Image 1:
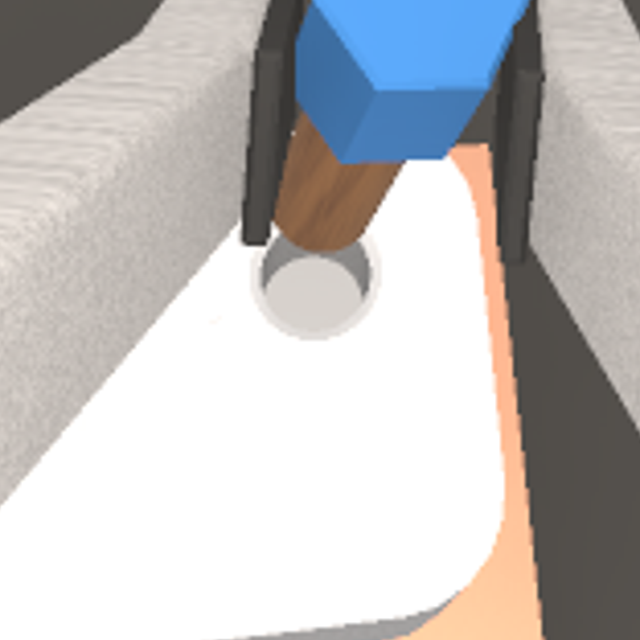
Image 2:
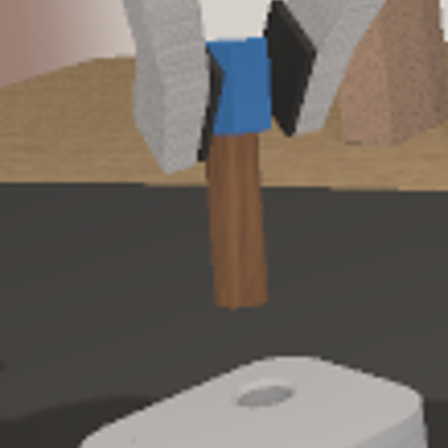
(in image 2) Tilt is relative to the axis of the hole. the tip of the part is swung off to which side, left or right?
left

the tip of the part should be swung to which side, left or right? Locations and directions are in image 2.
right

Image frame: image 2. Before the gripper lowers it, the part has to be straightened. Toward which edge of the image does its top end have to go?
Left

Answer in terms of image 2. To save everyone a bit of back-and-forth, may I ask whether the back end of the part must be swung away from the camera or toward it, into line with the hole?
Toward

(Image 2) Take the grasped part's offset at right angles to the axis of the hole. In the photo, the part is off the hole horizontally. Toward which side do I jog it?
The right side

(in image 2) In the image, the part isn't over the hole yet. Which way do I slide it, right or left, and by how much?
Right, 1 mm

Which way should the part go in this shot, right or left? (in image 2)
It should go right.

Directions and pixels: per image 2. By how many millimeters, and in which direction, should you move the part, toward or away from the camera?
2 mm toward the camera

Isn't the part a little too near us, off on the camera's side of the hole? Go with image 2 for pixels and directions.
No
